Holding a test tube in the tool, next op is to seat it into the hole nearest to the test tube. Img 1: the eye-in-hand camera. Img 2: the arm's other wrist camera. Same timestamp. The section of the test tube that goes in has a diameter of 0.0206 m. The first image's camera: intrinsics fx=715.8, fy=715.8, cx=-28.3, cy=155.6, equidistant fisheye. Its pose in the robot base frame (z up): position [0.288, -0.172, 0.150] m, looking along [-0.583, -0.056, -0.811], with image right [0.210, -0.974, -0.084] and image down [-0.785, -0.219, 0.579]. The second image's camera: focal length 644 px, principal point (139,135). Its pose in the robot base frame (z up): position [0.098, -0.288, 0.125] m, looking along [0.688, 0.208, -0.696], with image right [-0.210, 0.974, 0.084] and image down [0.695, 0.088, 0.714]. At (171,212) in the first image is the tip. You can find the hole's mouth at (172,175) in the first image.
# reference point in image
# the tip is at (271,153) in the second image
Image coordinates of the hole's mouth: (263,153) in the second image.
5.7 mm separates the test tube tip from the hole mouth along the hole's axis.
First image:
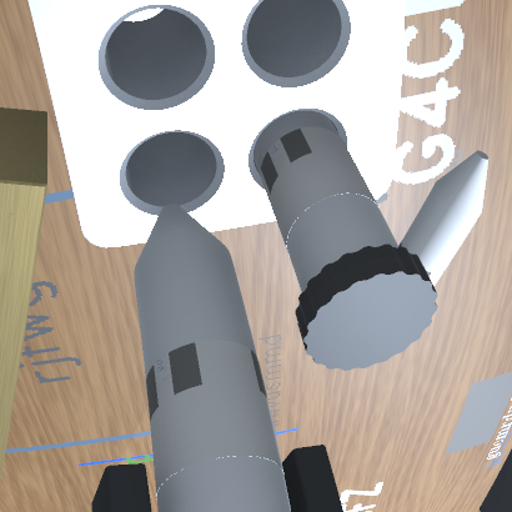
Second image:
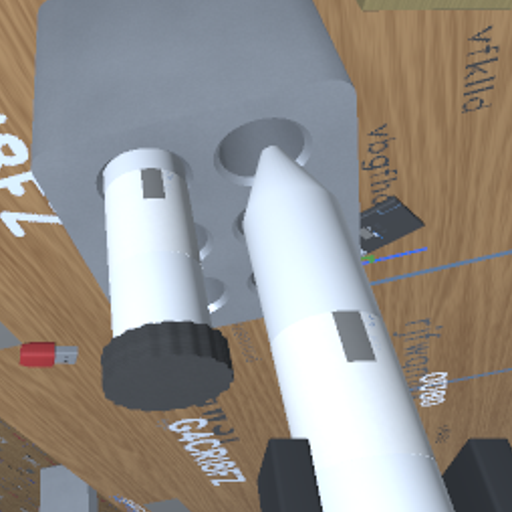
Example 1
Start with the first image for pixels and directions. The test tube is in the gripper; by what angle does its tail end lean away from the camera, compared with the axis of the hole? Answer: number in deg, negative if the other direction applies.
0

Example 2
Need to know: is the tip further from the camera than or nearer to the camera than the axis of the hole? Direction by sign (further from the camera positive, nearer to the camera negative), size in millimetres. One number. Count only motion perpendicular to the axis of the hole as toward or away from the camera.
5.9

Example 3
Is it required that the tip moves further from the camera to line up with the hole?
No
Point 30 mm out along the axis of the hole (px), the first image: (192,268)
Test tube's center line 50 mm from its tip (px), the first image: (206,395)
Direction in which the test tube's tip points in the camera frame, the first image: [0.08, -0.58, 0.81]
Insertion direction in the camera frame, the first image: [0.08, -0.58, 0.81]
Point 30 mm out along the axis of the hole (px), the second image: (293,258)
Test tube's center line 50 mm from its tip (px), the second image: (334,361)
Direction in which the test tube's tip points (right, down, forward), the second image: [-0.08, -0.71, 0.70]
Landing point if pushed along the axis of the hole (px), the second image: (266,135)
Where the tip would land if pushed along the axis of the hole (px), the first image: (168,196)

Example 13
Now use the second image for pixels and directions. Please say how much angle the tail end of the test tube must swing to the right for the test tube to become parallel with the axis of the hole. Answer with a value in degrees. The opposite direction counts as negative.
0

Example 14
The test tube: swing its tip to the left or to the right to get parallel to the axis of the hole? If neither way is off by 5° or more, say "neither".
neither
